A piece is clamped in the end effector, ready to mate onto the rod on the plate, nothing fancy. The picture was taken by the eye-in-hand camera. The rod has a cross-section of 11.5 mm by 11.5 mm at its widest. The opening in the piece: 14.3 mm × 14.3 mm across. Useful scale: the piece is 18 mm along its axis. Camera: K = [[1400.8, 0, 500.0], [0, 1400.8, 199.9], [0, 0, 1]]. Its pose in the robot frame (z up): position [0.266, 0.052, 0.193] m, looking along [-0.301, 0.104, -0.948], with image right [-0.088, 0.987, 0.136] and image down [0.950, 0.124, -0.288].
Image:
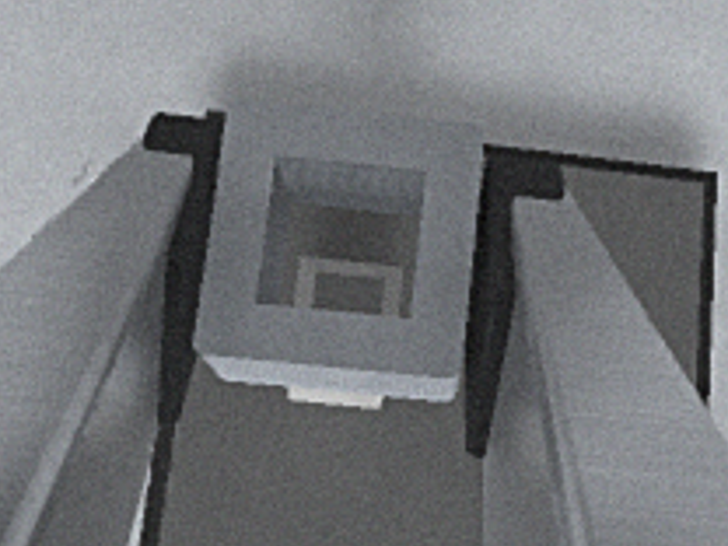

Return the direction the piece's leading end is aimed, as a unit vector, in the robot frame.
[-0.04, 0.07, -1.00]

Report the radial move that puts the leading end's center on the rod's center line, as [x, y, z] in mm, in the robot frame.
[2.7, 0.1, 0.0]

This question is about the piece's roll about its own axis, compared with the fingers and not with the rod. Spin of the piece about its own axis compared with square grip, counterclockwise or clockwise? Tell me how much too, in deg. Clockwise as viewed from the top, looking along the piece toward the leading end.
counterclockwise, 0.1°

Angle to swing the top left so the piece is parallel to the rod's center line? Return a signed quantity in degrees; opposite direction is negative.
-4.3

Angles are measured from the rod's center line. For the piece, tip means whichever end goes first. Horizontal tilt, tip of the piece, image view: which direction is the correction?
Left

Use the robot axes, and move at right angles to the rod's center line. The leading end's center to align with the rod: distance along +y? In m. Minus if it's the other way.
0.0001

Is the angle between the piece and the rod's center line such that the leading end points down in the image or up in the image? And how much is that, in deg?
up, 1.9°

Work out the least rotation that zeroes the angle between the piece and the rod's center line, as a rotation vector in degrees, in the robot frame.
[-4, -2, 0]

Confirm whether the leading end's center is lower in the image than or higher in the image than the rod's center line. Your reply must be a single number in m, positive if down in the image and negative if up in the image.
-0.0027

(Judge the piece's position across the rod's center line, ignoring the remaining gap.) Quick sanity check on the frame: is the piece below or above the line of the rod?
Above

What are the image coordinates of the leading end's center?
(350, 275)

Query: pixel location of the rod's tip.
(346, 308)

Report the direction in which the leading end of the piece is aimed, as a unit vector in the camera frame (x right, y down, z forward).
[-0.06, 0.26, 0.96]
